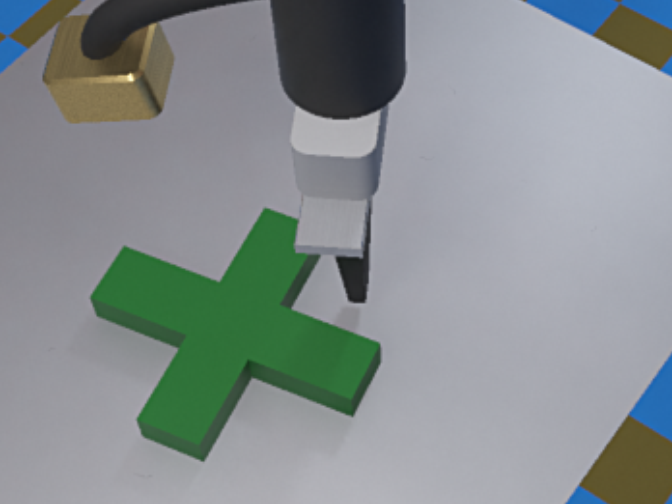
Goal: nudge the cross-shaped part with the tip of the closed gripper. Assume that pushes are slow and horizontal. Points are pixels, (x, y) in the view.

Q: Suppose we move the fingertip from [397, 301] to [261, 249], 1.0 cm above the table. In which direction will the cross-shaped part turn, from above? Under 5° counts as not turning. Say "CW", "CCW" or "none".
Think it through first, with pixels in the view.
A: In the view, it goes mostly left.
The center of mass is at [235, 329].
The push's line passes above the center of mass.
Pushing left, above the center of mass, turns it counterclockwise.
Answer: CCW
